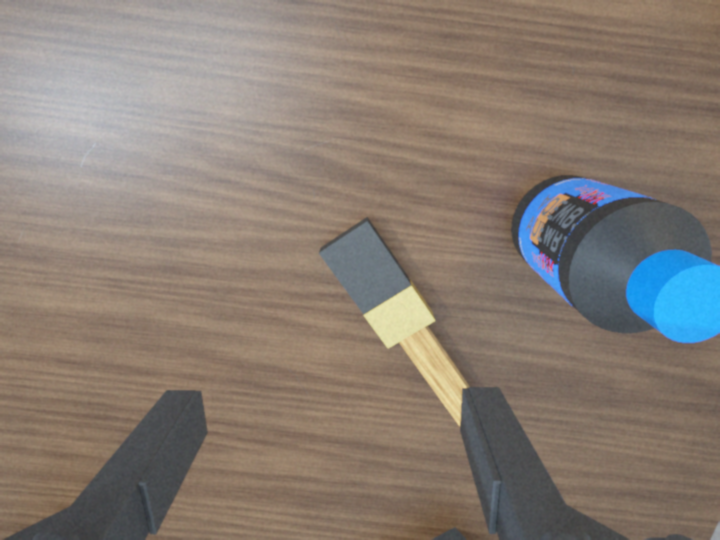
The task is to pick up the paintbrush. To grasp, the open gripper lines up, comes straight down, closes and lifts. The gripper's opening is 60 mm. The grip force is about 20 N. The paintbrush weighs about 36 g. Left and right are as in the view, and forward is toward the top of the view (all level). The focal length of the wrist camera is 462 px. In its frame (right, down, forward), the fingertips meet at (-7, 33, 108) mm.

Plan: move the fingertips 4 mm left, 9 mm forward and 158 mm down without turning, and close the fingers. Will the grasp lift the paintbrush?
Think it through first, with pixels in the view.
Open fingertips: (292, 222) and (401, 220)
Their height above the table: 9 mm
Way in: clear.
The fingers overlap it by 3 mm from their tips.
They meet a corner or a slope.
That's too steep for friction to hold.
Answer: No
